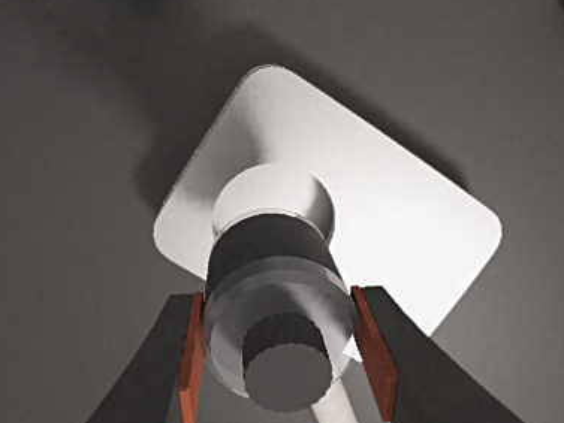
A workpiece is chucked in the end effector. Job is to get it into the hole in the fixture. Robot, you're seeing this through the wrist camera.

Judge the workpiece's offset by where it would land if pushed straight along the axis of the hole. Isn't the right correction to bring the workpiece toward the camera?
No

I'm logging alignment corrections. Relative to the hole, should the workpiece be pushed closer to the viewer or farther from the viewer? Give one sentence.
It should be pushed farther from the viewer.
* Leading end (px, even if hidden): (268, 262)
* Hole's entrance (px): (274, 224)
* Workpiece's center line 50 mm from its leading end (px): (285, 362)
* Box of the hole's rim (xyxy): [212, 163, 336, 279]
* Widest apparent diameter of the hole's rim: 125 px
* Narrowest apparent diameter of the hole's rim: 116 px
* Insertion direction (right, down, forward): [-0.05, -0.22, 0.97]
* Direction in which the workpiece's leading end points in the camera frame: [-0.05, -0.22, 0.97]
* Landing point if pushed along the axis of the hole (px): (262, 223)
